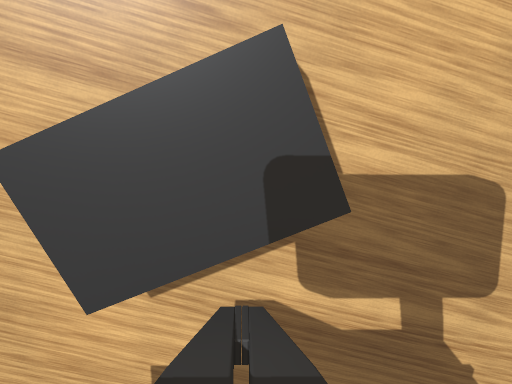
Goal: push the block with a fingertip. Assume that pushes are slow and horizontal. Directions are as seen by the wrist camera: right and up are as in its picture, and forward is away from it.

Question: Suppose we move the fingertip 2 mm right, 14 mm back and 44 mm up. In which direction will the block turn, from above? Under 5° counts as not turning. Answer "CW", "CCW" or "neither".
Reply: CCW

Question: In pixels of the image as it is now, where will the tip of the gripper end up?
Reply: (246, 186)

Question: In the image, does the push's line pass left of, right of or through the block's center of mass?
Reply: Right of it
